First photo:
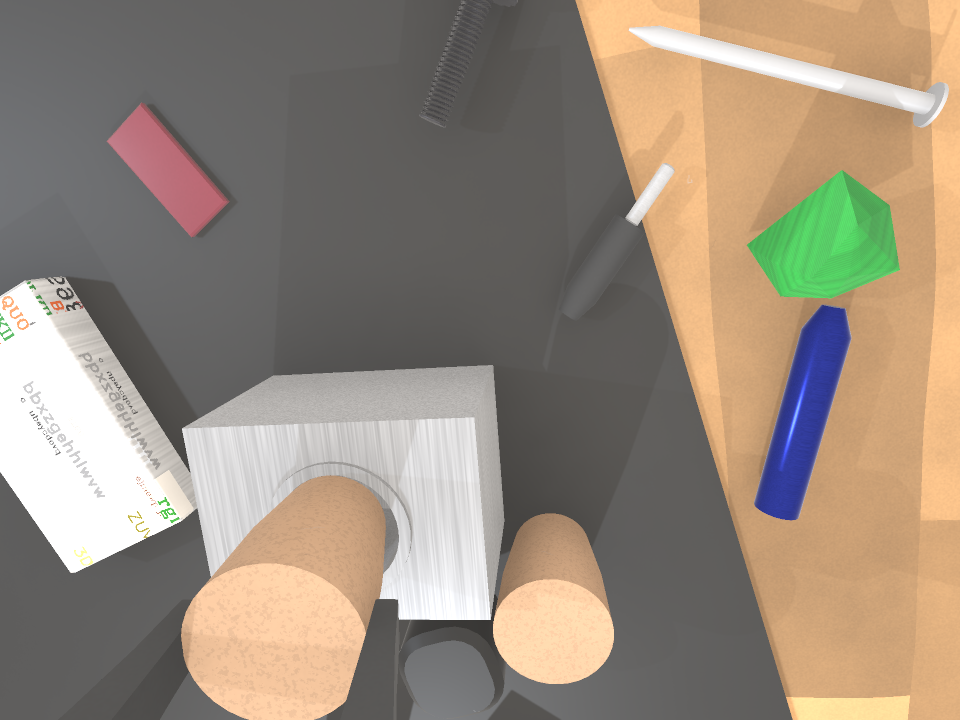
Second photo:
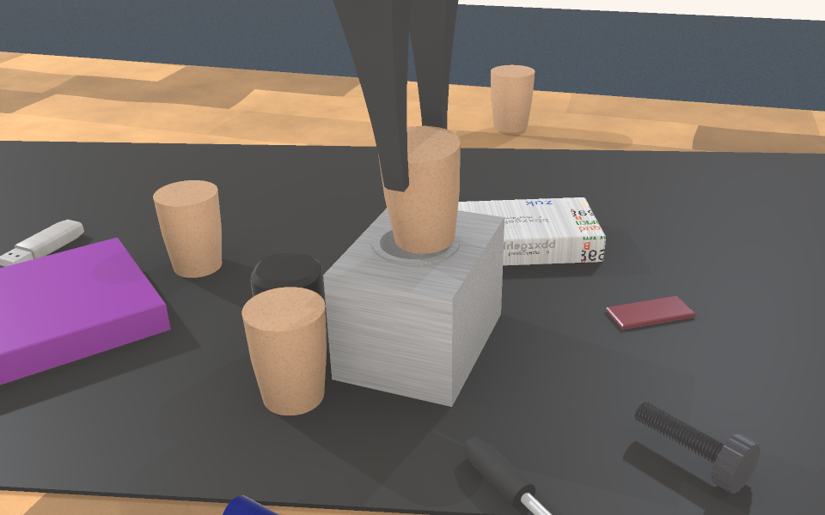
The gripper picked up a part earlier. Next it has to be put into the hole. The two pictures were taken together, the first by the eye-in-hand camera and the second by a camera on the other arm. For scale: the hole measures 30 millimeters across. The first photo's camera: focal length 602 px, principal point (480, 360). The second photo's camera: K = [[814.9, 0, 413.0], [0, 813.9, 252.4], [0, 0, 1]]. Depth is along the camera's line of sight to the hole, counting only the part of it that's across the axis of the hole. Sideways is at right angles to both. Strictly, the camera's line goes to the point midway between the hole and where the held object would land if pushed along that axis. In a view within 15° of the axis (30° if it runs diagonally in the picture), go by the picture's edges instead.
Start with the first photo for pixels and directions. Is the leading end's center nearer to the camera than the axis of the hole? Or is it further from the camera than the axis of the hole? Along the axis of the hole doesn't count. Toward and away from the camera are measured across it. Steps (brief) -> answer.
The first photo: leading end at (333, 523), hole at (338, 532)
The second photo: leading end at (424, 236), hole at (416, 241)
Let g be the gap along the axis, d the offset away from the first photo's camera, and s the offset to the right in the first photo
s ≈ -2.1 mm
In the first photo it looks -1.1 mm out along the axis: 0.57 g + 0.82 d + 0.01 s = -1.1
In the second photo it looks 1.9 mm out along the axis: 0.88 g + 0.4 d - 0.24 s = 1.9
Solving: g = 3.2 mm, d = -3.5 mm
Final answer: nearer
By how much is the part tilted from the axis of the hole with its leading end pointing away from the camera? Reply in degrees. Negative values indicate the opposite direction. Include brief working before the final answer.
Leading end at (333, 523)
30 mm back along its center line: (295, 603)
If it were straight, that would be at (279, 602)
The difference has a component of 8.1 px nearer to the camera
At about 4.5 px/mm, that's 8.1 / 4.5 = 1.8 mm
Its rear end leans asin(1.8 / 30) = 3° that way, so its leading end points further from the camera
Final answer: 3
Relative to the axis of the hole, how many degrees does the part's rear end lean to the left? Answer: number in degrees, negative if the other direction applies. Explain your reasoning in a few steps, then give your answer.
Leading end at (333, 523)
30 mm back along its center line: (295, 603)
If it were straight, that would be at (279, 602)
The difference has a component of 14.1 px to the right
At about 5.35 px/mm, that's 14.1 / 5.35 = 2.6 mm
Its rear end leans asin(2.6 / 30) = 5° that way, so its leading end points to the left
Final answer: -5
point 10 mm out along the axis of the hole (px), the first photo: (323, 555)
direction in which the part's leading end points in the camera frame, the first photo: [0.00, -0.23, 0.97]
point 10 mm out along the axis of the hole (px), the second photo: (415, 219)
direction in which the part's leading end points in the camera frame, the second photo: [0.06, 0.83, 0.56]
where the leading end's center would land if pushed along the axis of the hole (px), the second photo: (425, 243)
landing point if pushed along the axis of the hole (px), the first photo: (338, 517)
